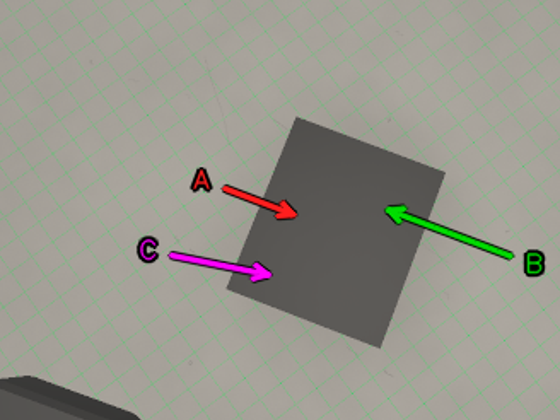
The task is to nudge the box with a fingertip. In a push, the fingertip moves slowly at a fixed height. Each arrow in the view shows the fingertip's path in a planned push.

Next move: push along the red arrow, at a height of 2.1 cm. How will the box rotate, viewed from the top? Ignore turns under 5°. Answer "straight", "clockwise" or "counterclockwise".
straight

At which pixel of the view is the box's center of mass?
[338, 233]
